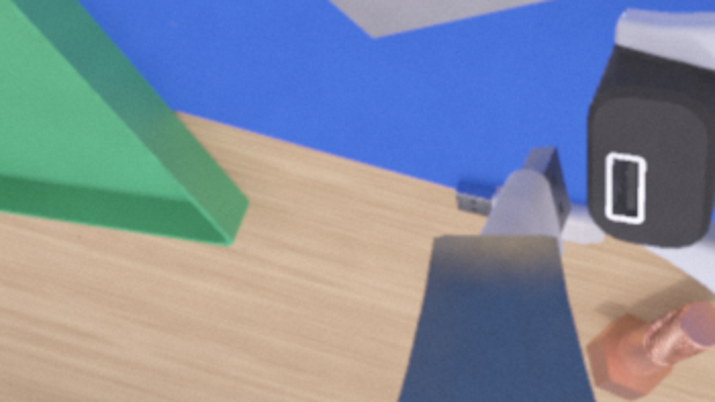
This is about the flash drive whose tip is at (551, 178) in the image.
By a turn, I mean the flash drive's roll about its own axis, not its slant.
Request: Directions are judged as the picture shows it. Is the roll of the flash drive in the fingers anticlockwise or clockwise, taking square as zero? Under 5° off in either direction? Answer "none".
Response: Anticlockwise
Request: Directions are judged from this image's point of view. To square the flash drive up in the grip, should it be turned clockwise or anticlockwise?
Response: Clockwise
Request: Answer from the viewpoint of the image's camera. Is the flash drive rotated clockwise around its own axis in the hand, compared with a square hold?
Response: No
